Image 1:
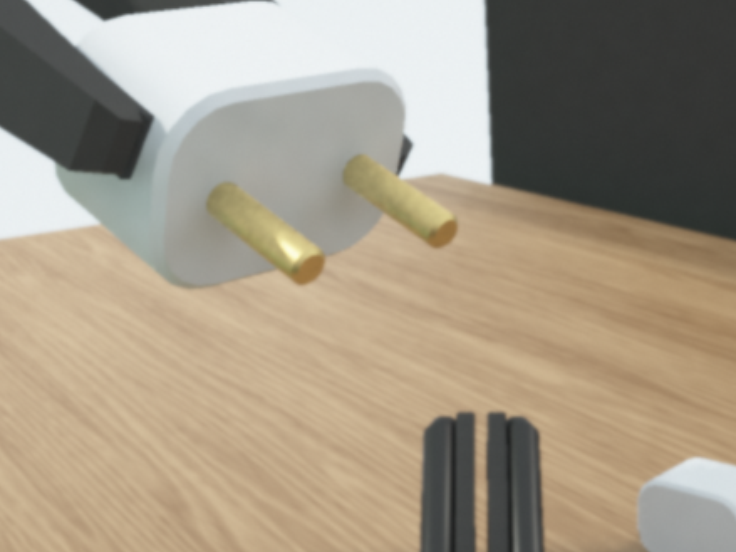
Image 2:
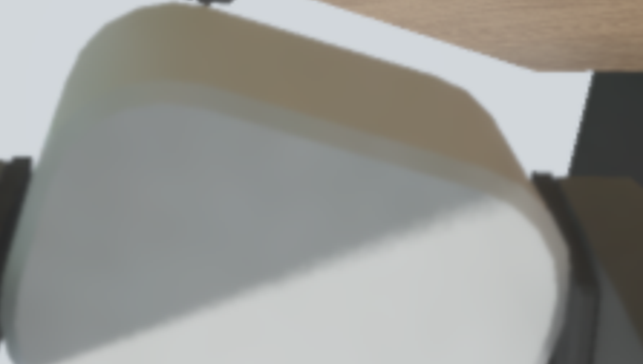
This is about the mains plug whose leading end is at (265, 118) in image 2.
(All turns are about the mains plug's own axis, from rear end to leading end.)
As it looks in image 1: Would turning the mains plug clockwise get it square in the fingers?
Yes
